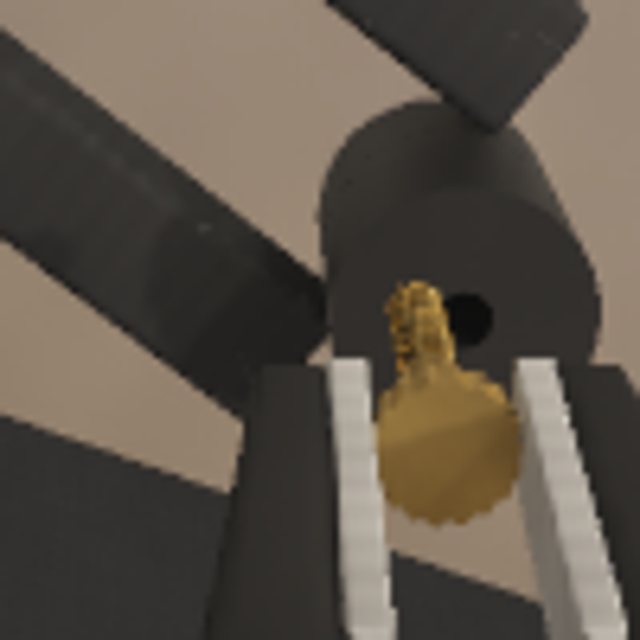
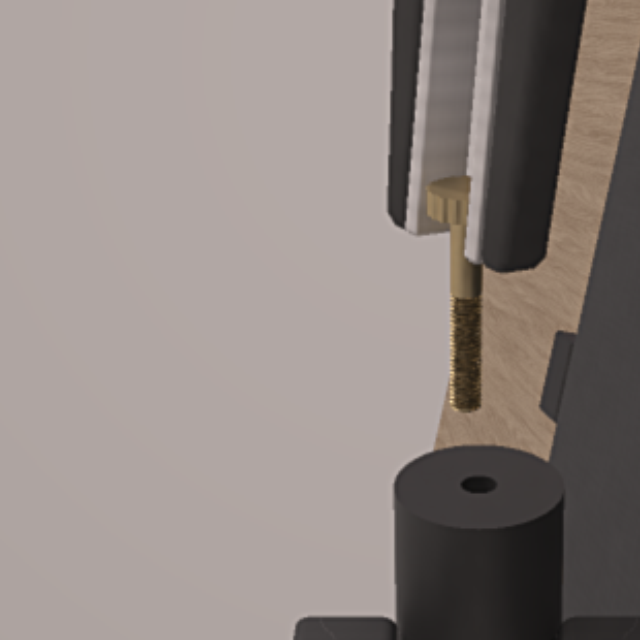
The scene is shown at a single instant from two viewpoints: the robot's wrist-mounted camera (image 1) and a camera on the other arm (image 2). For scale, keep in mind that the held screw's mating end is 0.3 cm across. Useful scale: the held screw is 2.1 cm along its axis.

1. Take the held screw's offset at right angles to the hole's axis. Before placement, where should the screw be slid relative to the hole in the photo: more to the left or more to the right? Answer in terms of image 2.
It should be slid more to the right.
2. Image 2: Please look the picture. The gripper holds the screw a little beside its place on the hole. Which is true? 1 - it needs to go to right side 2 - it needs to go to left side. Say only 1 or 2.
1
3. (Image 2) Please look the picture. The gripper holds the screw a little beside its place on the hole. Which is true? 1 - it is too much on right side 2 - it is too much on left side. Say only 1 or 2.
2
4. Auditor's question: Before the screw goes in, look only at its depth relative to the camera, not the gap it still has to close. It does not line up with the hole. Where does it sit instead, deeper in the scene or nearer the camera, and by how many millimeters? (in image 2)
Nearer the camera, 6 mm
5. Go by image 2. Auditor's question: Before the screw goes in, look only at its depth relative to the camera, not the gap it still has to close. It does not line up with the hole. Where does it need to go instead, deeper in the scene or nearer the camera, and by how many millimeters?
Deeper in the scene, 6 mm
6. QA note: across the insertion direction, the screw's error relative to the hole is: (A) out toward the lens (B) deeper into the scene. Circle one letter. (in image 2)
A
